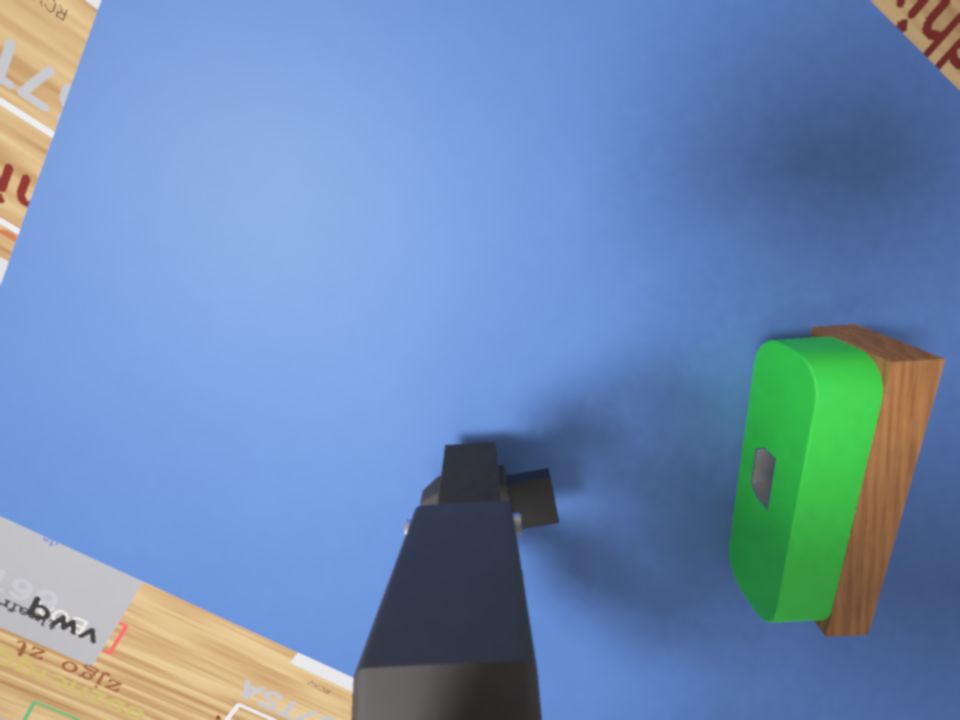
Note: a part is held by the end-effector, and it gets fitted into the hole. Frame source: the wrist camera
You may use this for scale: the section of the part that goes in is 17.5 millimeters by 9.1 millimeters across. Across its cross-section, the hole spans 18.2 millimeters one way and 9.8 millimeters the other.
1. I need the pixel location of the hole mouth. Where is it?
(762, 475)
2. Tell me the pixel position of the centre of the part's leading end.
(553, 492)
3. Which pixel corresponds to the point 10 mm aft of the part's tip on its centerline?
(523, 497)
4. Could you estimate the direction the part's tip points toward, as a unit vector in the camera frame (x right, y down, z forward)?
[0.98, -0.20, -0.09]
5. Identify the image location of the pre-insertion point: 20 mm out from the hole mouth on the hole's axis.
(700, 478)
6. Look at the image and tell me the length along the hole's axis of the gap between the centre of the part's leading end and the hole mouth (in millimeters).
68.8 mm
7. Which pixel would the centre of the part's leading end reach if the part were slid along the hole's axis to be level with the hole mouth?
(766, 479)
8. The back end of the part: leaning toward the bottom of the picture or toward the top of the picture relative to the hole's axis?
Down
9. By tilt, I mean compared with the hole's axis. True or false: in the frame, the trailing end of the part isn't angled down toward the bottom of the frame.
False
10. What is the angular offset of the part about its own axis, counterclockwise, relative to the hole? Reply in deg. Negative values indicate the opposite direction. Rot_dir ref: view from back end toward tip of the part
2
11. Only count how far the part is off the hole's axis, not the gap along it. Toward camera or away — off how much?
2.0 mm toward the camera.
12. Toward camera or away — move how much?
2.0 mm away from the camera.
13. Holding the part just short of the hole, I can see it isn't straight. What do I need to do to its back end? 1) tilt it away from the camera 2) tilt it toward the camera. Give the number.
2
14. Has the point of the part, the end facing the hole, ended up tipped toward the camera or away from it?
Toward the camera
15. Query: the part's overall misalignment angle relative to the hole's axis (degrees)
9 deg
